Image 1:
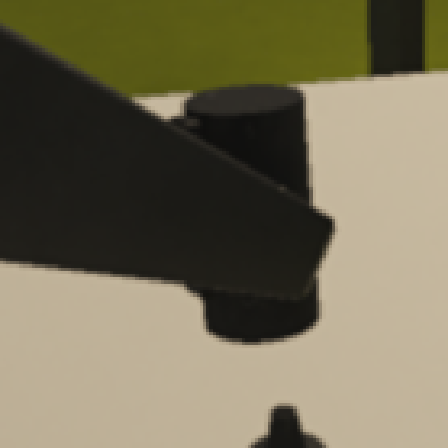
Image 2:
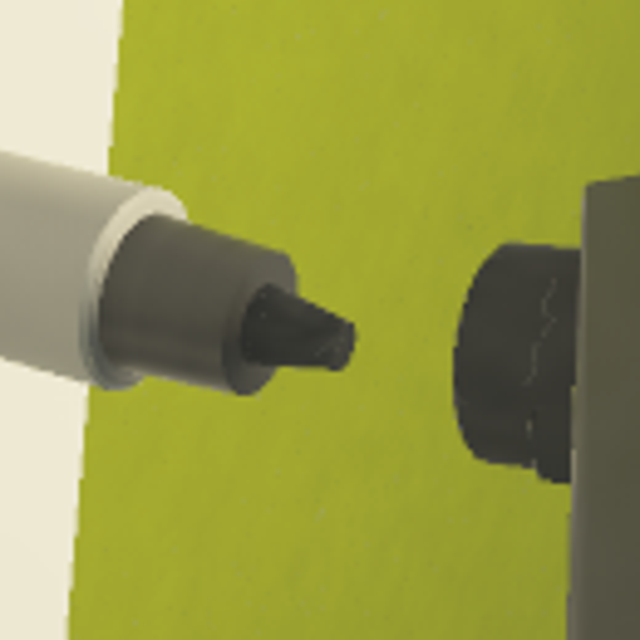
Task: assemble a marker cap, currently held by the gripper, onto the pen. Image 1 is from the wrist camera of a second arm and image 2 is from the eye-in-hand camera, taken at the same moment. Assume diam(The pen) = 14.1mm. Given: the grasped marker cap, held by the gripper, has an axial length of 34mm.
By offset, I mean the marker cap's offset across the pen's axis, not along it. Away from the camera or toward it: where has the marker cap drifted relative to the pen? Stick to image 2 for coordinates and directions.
Toward it
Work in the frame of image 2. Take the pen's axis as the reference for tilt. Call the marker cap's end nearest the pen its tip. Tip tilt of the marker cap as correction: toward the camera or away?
As correction, the tip should be tilted 3° toward the camera.
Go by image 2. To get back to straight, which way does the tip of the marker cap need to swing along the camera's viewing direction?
Toward the camera
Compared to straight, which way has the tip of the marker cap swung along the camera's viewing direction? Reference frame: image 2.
Away from the camera
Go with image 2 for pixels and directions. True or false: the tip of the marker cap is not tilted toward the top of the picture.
True
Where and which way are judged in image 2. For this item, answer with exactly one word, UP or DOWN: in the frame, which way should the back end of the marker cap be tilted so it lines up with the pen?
DOWN
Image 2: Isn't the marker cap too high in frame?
Yes
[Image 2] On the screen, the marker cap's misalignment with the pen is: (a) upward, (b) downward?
(a) upward
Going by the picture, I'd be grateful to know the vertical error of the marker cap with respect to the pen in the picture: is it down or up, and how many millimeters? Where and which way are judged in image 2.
Up, 2.7 mm
